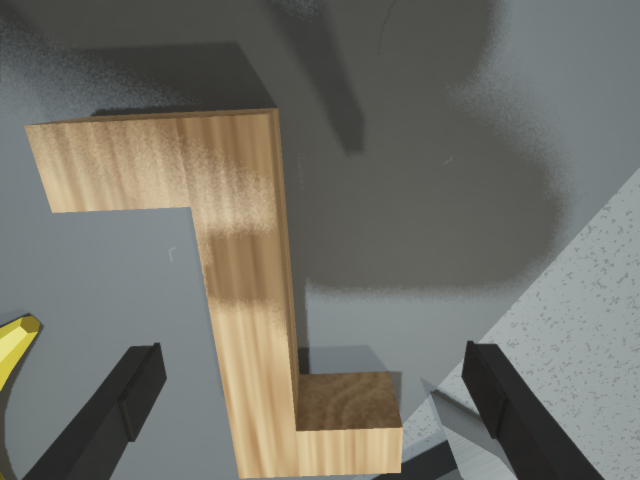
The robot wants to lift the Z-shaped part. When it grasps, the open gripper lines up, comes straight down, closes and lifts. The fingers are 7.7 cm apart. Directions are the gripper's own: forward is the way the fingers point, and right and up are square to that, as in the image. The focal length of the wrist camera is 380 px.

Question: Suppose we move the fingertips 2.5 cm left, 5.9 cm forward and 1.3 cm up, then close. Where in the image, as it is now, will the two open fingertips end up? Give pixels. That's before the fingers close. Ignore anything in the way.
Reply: (151, 231) and (349, 230)

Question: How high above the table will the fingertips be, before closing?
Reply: 1.5 cm

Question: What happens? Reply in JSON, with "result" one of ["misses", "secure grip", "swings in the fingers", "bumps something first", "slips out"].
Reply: {"result": "secure grip"}
